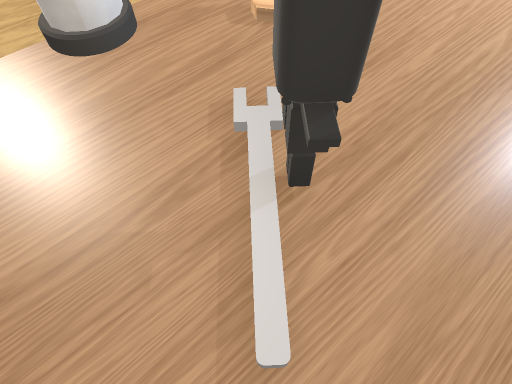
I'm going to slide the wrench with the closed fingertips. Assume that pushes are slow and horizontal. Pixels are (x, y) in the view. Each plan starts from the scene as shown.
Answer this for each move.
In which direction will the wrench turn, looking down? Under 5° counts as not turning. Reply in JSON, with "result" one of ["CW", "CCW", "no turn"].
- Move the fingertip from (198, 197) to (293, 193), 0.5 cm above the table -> {"result": "CCW"}
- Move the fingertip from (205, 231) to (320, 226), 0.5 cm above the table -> {"result": "CCW"}
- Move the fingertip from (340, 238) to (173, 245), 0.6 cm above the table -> {"result": "CW"}
